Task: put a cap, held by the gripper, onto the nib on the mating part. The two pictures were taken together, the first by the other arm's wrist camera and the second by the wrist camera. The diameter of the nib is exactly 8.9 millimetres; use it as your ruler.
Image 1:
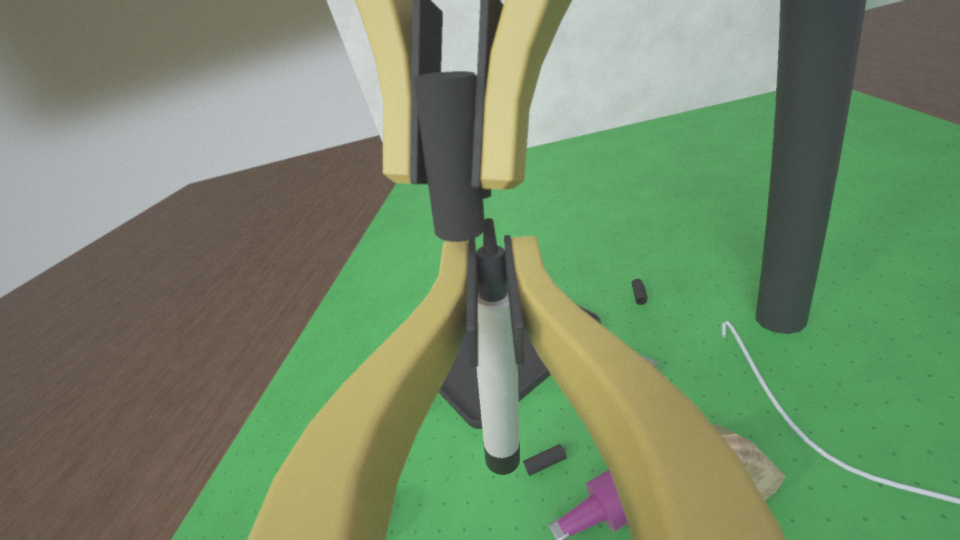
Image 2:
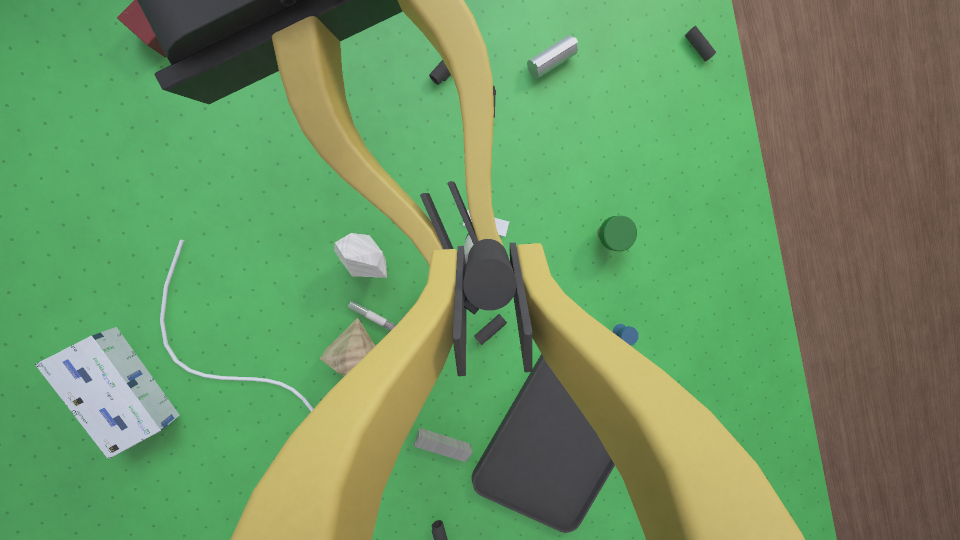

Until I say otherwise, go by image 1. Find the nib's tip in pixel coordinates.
(488, 220)
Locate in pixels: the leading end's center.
(459, 230)
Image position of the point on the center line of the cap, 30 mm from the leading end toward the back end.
(447, 107)
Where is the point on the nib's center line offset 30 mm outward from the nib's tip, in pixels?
(481, 102)
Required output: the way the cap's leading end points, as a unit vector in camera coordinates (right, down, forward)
[0.06, 0.85, 0.53]
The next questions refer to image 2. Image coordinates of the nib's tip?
(474, 284)
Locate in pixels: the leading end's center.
(487, 258)
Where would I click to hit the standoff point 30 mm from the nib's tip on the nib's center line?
(473, 311)
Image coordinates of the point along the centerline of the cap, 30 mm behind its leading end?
(489, 279)
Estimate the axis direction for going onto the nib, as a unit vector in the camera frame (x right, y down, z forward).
[0.00, -0.21, 0.98]
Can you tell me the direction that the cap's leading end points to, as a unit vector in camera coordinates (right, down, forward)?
[0.00, -0.21, 0.98]
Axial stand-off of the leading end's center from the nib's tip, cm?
0.07 cm
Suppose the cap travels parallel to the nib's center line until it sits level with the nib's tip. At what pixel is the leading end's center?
(487, 257)
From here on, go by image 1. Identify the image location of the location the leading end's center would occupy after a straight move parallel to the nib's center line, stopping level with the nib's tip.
(460, 232)
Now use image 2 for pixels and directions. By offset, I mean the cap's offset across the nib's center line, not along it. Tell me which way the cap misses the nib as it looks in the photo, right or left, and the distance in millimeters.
Right, 4.3 millimeters
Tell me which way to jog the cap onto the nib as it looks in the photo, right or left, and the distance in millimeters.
Left, 4.3 millimeters
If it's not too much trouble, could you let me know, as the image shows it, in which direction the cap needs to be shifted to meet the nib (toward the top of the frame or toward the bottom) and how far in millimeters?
Toward the bottom of the frame, 9.0 mm
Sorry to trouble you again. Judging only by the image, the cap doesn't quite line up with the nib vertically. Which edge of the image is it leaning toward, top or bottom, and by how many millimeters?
Top, 9.0 mm
